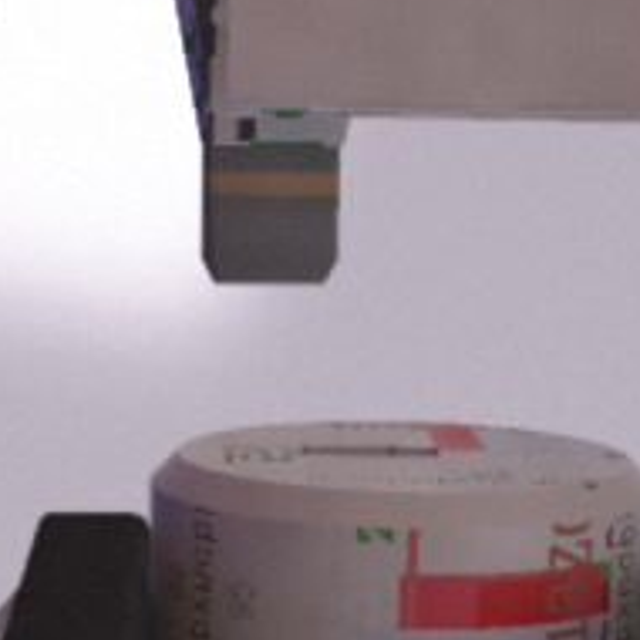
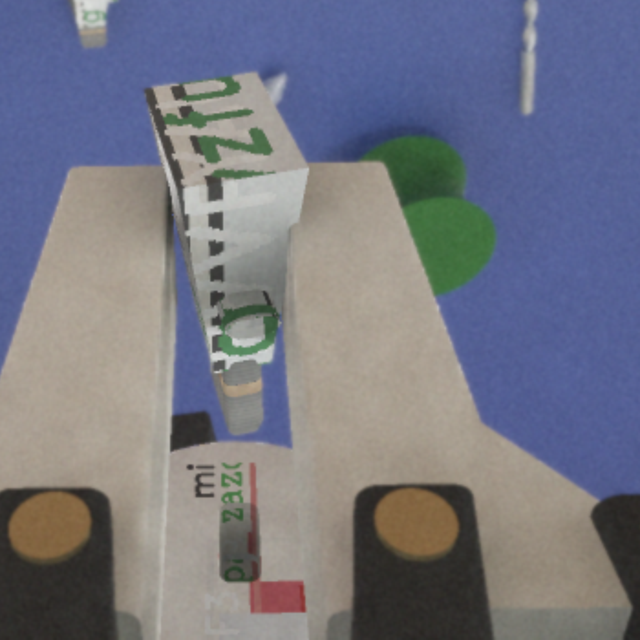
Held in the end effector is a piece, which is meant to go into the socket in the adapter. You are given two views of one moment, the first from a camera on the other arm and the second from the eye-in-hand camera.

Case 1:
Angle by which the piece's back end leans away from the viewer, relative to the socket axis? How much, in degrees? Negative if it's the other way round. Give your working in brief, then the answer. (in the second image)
Tip at (236, 406)
30 mm back along its center line: (222, 162)
If it were straight, that would be at (230, 162)
The difference has a component of 0.2 px toward the viewer
At about 5.93 px/mm, that's 0.2 / 5.93 = 0.0 mm
Its back end leans asin(0.0 / 30) = 0° that way
Final answer: 0

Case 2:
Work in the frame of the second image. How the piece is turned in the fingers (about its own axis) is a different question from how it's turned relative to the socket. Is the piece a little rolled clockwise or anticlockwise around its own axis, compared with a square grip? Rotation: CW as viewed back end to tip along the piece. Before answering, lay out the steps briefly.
Across its tip, its midline runs from (222, 409) to (251, 403)
Square in the fingers, that would run from (221, 407) to (252, 406)
So it's rolled about 12° anticlockwise
Final answer: anticlockwise

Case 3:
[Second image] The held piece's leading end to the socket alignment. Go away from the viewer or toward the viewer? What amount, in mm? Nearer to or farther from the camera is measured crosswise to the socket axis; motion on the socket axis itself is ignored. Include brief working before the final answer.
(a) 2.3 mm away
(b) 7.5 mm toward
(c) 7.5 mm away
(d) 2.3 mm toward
The second image: tip at (236, 406), socket at (239, 541)
The first image: tip at (268, 282), socket at (370, 451)
Let g be the gap along the axis, d the offset away from the second image's camera, and s the offset to the right in the second image
s ≈ 0.1 mm
In the second image it looks 13.2 mm out along the axis: 0.62 g + 0.79 d = 13.2
In the first image it looks 11.6 mm out along the axis: 0.99 g - 0.01 d + 0.15 s = 11.6
Solving: g = 11.8 mm, d = 7.5 mm
Final answer: b

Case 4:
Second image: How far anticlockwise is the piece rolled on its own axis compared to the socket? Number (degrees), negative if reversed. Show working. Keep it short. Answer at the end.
Across its tip, its midline runs from (222, 409) to (251, 403)
Matched to the socket, that would run from (221, 407) to (252, 406)
So it's rolled about 12° anticlockwise
Final answer: 12

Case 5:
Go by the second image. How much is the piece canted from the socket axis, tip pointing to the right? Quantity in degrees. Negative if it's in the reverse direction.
1

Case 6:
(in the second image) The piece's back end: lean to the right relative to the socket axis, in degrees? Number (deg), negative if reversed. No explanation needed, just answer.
-1
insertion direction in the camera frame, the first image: [-0.02, 0.98, 0.20]
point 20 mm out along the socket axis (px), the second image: (236, 401)
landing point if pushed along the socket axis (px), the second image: (238, 484)
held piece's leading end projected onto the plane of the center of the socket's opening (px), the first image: (266, 449)
